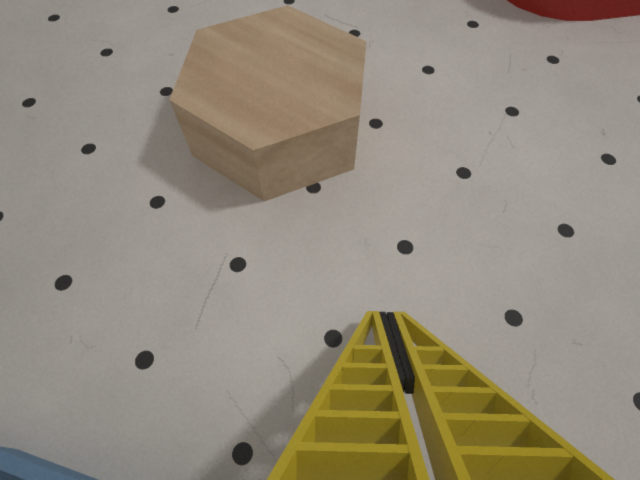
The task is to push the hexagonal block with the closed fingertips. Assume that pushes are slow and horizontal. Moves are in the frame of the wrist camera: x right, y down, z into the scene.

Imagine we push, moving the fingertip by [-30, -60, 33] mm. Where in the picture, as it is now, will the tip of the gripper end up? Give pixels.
[294, 147]

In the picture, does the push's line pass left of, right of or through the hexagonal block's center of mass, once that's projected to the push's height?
Through it

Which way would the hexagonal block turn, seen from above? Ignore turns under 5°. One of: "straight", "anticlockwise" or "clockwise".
straight

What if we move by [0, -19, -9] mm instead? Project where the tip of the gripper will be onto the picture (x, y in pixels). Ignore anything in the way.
[390, 256]

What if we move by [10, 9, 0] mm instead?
[416, 348]

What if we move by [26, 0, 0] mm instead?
[469, 318]
